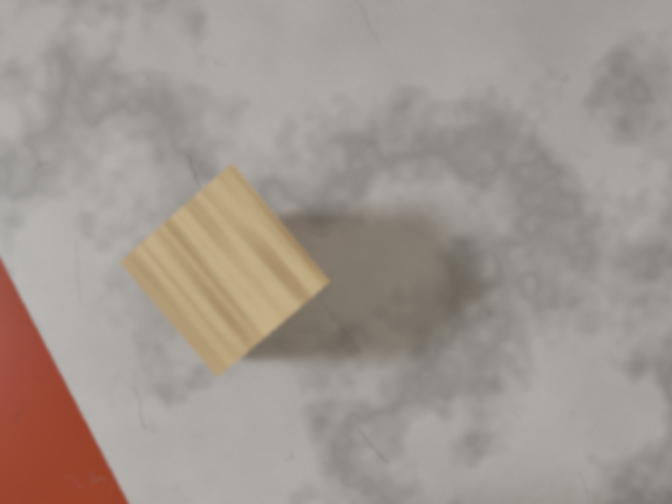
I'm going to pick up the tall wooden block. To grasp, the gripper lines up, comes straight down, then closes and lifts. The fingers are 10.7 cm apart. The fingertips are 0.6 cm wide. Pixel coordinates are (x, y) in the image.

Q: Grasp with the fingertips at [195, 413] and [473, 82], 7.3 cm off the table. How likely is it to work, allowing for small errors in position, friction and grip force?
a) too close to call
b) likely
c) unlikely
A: a
